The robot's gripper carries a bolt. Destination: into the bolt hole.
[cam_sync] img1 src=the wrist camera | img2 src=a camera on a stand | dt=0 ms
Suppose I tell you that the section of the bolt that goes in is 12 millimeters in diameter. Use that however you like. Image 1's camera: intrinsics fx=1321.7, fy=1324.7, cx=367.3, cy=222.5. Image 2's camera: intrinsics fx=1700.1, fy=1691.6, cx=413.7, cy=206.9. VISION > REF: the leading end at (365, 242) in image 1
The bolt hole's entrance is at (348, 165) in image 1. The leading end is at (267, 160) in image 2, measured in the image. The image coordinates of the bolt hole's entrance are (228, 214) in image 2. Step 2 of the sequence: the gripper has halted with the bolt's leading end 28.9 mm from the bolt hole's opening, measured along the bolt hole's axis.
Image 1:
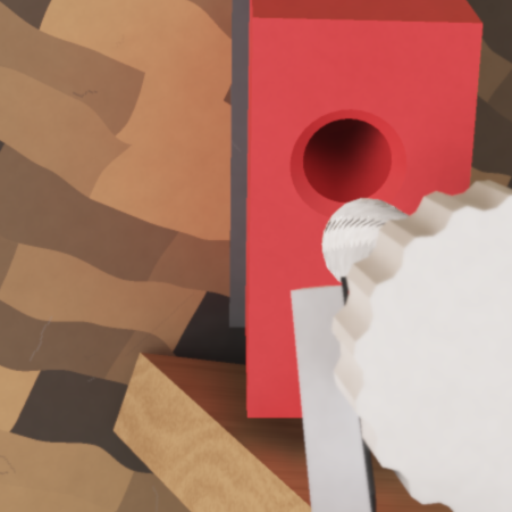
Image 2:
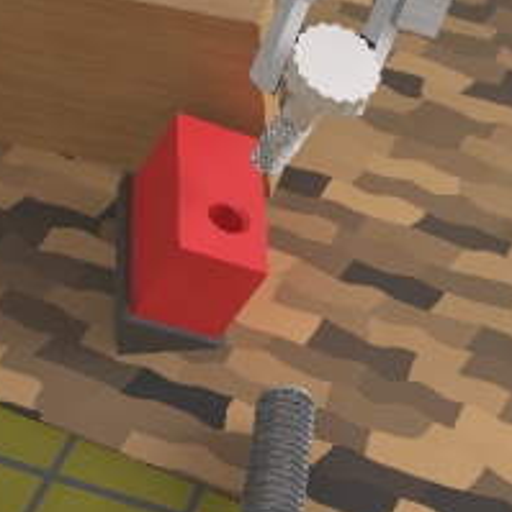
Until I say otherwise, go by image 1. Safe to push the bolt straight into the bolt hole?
No. Swing the bolt's back end 10 degrees left and 11 degrees away from the camera, pivoting on its leading end. Then slide it straight in.
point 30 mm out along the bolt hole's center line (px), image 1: (366, 245)
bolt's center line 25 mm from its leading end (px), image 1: (414, 280)
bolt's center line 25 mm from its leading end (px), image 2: (294, 122)
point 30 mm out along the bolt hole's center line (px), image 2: (268, 158)
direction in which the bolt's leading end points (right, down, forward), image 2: [-0.42, 0.47, 0.77]
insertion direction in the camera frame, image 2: [-0.51, 0.63, 0.59]
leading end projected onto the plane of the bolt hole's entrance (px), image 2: (228, 214)
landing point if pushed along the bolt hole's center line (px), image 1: (348, 166)
